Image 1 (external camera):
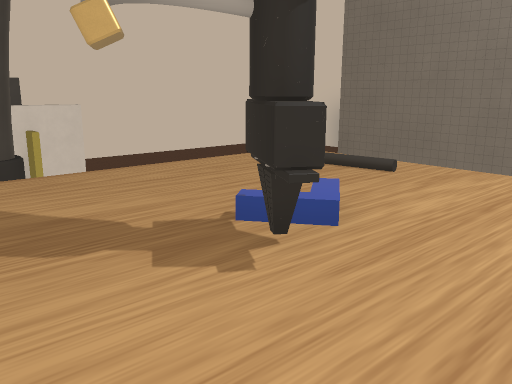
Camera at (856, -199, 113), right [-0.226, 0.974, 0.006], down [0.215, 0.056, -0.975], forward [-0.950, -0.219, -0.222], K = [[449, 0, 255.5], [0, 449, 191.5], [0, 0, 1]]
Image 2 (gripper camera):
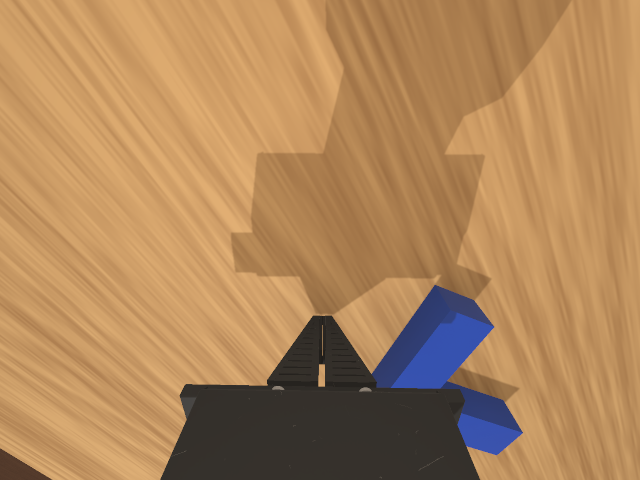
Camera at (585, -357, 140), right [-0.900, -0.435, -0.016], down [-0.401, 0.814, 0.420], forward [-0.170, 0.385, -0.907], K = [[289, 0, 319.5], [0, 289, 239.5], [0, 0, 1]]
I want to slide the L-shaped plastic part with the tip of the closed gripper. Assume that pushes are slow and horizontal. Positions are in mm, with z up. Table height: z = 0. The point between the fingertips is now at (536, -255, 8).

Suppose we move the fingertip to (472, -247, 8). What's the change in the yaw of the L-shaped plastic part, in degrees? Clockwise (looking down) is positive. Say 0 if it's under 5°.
0

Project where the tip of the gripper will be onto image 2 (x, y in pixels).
(408, 366)

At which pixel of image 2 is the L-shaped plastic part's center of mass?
(436, 384)

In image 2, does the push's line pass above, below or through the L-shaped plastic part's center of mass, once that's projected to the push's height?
Through it
